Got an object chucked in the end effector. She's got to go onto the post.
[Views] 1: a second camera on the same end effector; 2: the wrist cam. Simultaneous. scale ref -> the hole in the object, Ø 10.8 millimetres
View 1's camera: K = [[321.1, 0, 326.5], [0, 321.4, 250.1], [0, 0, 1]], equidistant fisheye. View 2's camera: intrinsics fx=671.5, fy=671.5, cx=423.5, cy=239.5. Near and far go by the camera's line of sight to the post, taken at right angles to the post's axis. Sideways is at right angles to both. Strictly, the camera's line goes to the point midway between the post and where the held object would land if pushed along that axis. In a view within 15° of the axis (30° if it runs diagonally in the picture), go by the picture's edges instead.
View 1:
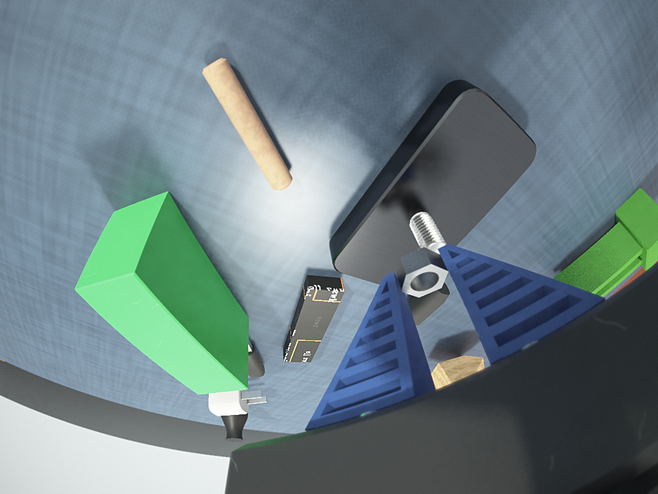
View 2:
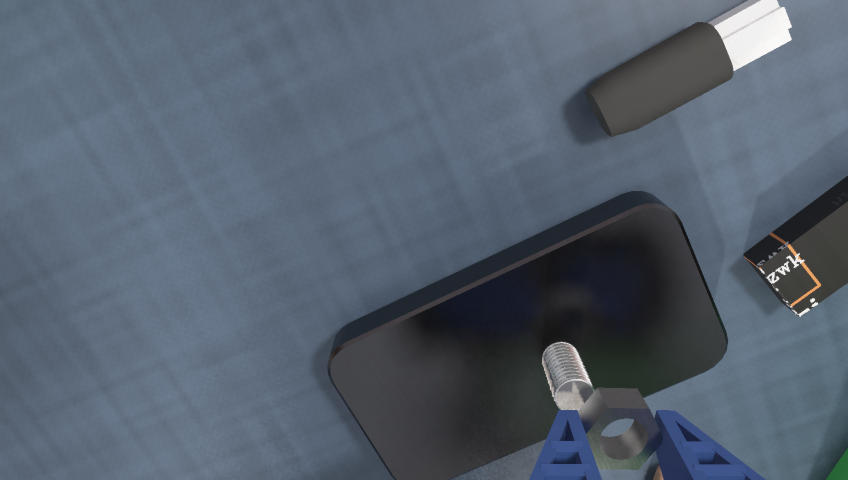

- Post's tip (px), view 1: (436, 251)
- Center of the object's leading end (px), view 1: (418, 264)
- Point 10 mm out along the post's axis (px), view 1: (445, 270)
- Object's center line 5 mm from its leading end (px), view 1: (422, 274)
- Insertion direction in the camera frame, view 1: [-0.12, -0.69, 0.72]
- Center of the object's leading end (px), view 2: (612, 417)
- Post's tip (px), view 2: (575, 397)
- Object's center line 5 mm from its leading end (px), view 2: (618, 430)
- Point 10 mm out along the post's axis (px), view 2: (584, 421)
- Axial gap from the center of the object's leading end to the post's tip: 3.9 mm
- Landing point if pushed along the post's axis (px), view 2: (607, 407)
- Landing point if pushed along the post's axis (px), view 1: (415, 256)
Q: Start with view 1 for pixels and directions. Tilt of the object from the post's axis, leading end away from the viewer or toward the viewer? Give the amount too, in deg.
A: 0.0°
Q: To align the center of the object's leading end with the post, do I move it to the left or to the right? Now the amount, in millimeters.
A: Right, 8.2 mm
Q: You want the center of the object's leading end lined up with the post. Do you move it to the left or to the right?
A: Right
